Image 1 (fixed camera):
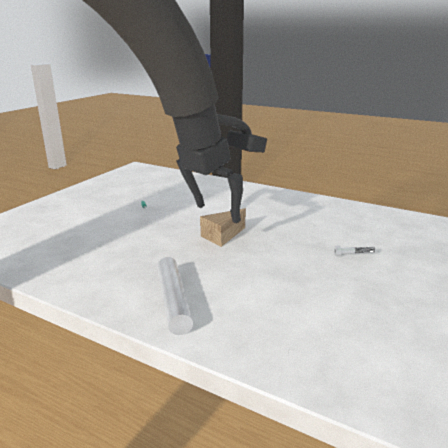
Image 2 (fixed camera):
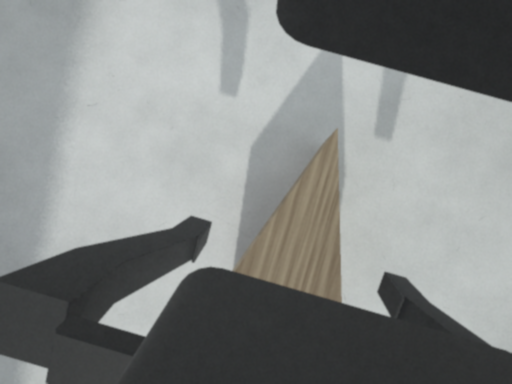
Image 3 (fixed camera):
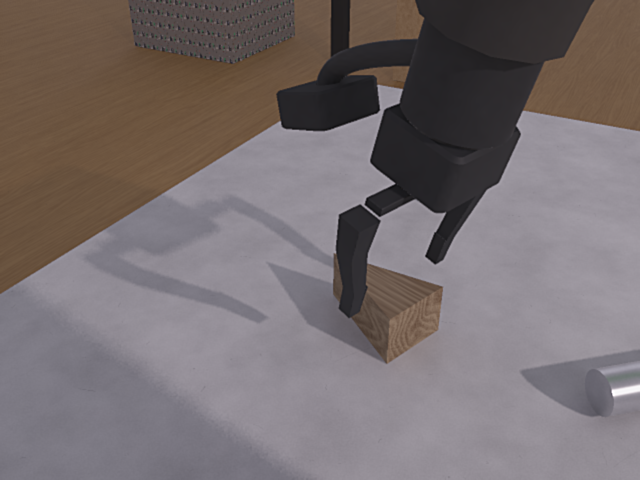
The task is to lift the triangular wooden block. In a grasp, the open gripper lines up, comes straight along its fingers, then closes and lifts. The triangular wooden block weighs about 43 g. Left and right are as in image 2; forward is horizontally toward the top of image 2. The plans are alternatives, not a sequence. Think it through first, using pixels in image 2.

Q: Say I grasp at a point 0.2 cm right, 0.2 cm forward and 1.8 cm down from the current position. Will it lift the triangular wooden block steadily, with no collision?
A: Open fingertips: (219, 227) and (372, 271)
Their height above the table: 2.5 cm
Way in: clear.
The fingers overlap it by 1.3 cm from their tips.
Width at the pads: 4.1 cm
Once gripped, the pads press on it about 20° from head-on.
Weight: about 43 g
Center of mass: (298, 238)
The pads can hold that.
Answer: Yes

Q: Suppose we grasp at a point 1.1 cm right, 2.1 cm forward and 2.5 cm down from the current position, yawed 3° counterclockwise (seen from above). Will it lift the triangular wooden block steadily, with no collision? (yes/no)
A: Open fingertips: (237, 190) and (385, 224)
Their height above the table: 1.7 cm
Way in: clear.
The fingers overlap it by 2.1 cm from their tips.
Width at the pads: 2.9 cm
Once gripped, the pads press on it about 20° from head-on.
Weight: about 43 g
Center of mass: (298, 238)
The pads can hold that.
Answer: yes

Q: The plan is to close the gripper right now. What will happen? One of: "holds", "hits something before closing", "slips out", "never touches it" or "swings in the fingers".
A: Open fingertips: (209, 232) and (380, 281)
Their height above the table: 4.3 cm
Way in: clear.
Between the pads: nothing. They close 0.5 cm short of it.
Answer: never touches it
